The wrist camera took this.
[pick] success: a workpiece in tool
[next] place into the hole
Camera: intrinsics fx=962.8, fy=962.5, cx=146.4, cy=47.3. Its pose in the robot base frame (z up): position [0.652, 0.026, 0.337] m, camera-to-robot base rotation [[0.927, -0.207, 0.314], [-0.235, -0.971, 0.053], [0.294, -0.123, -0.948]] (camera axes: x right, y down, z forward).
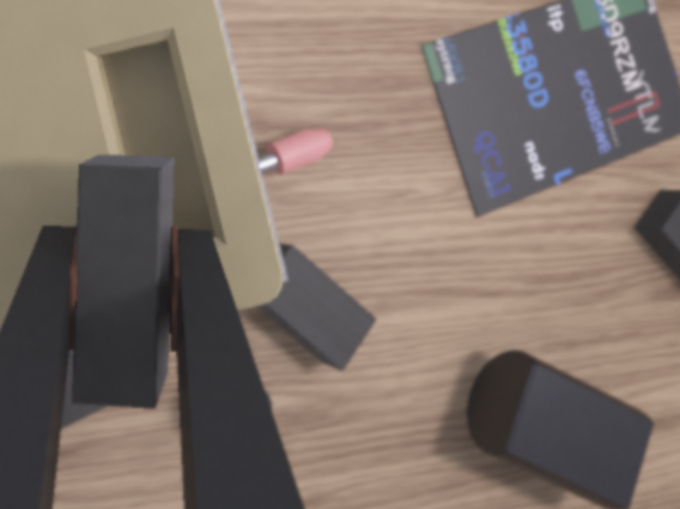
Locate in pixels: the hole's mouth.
(154, 146)

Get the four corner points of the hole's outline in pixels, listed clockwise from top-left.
(95, 56), (166, 38), (215, 238), (142, 255)

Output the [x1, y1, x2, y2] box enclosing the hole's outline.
[95, 38, 215, 255]

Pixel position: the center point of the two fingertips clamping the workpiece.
(125, 259)

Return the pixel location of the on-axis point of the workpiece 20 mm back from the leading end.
(119, 282)

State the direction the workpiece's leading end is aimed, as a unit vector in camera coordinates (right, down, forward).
[0.12, 0.03, 0.99]

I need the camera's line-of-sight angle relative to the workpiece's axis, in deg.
13 degrees

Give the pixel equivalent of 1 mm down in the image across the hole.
4.7

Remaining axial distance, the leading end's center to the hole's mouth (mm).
Unclear when looking along the axis: roughly 2 to 24 mm. A side view would settle it.

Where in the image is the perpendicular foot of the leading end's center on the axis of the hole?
(151, 149)

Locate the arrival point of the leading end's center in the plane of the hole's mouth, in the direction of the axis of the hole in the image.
(138, 253)

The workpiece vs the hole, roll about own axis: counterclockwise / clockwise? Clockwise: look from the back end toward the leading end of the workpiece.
clockwise

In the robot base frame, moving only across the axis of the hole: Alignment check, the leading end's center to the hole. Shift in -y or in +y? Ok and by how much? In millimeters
+y, 21.4 mm

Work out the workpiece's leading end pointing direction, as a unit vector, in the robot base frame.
[0.42, 0.00, -0.91]

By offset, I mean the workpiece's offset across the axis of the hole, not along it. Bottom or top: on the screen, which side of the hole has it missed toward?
bottom

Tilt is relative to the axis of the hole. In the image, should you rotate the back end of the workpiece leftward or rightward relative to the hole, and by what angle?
Rightward, 3°
